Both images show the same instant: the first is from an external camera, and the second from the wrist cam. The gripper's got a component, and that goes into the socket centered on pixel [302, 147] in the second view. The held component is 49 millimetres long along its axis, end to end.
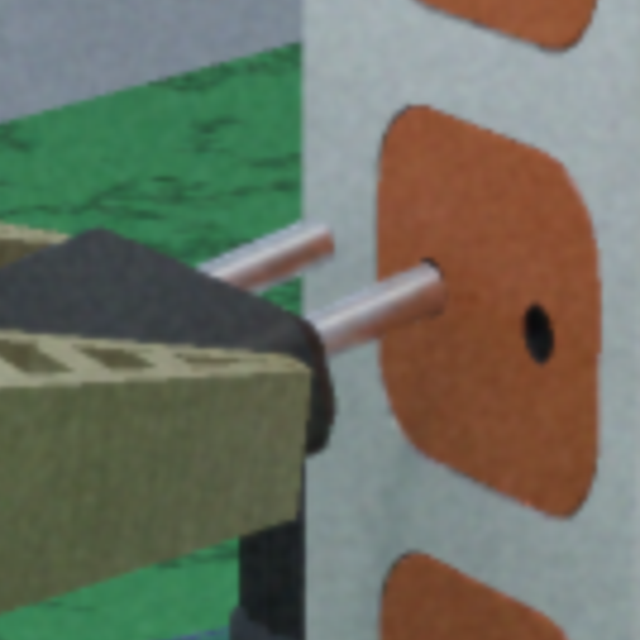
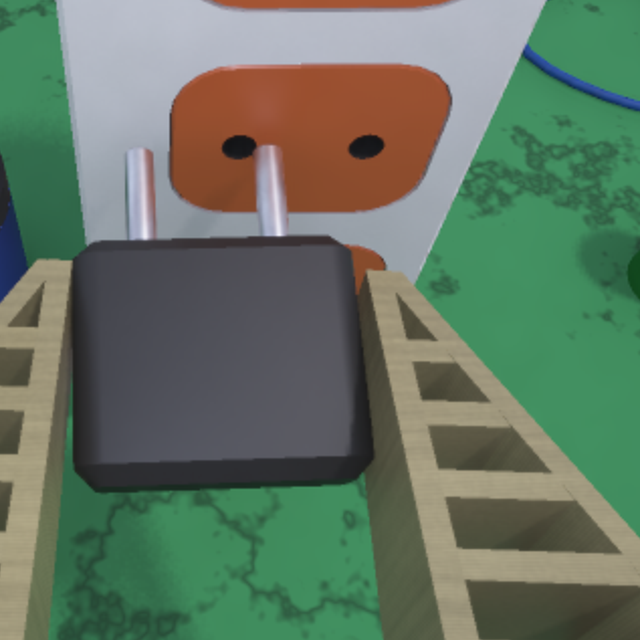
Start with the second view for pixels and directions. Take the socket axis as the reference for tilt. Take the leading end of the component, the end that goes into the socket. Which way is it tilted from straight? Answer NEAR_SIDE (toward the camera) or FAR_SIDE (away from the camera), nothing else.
NEAR_SIDE
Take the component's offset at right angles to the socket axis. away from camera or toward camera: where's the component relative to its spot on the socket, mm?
toward camera, 3.6 mm
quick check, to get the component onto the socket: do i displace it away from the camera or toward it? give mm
away from the camera, 3.6 mm
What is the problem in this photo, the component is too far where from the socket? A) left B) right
A
